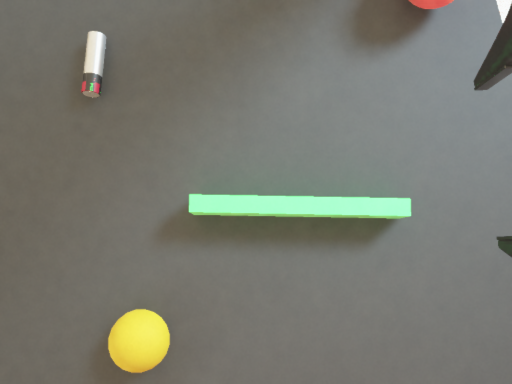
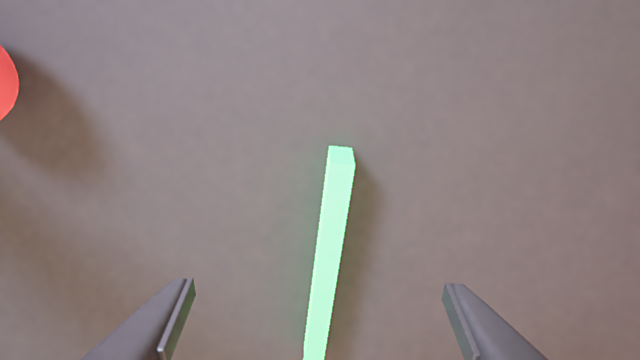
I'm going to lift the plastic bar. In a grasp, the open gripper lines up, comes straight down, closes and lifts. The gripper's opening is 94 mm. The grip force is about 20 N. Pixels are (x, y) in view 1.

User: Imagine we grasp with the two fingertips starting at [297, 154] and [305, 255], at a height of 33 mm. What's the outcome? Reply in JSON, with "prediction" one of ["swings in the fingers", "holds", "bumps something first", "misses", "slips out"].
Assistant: {"prediction": "misses"}
